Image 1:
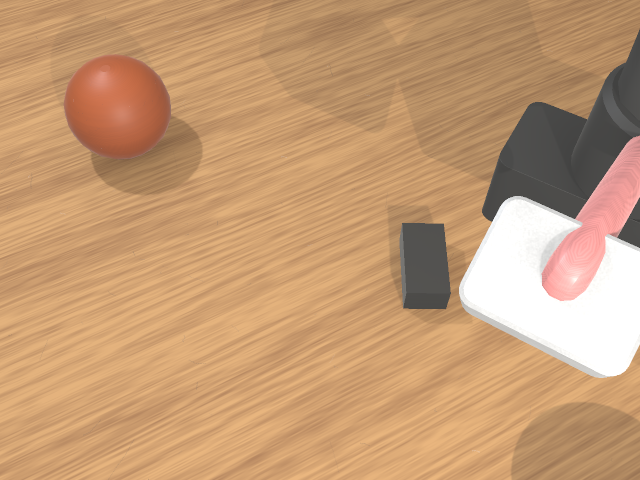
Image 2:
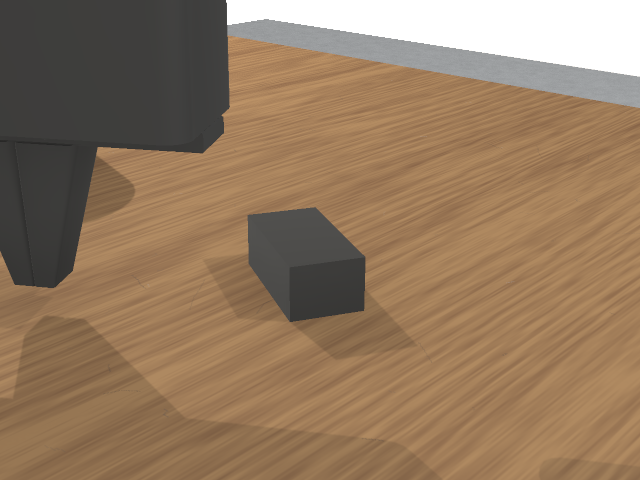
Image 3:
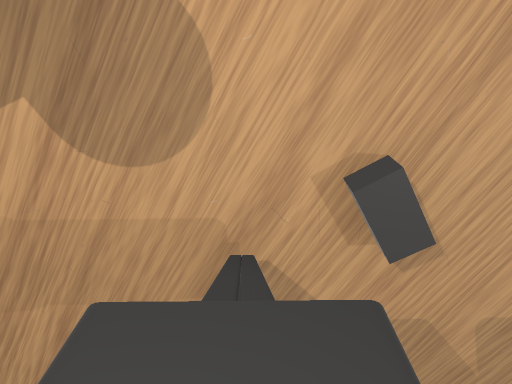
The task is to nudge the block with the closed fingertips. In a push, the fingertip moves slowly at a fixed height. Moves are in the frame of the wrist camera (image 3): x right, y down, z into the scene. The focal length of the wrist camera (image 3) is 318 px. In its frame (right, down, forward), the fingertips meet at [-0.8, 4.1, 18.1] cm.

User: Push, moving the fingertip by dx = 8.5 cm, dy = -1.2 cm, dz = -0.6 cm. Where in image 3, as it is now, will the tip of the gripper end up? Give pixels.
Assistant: [396, 246]

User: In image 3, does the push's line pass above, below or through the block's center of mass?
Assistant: Below it

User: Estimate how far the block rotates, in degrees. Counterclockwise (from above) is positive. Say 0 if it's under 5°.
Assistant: 34

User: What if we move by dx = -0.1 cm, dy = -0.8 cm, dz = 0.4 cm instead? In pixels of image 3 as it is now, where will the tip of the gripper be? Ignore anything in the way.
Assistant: [241, 249]

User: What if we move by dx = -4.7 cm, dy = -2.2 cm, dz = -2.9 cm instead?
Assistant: [140, 233]

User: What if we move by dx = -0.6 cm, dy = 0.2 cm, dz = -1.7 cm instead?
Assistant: [229, 276]

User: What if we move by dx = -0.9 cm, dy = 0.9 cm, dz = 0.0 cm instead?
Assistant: [226, 280]
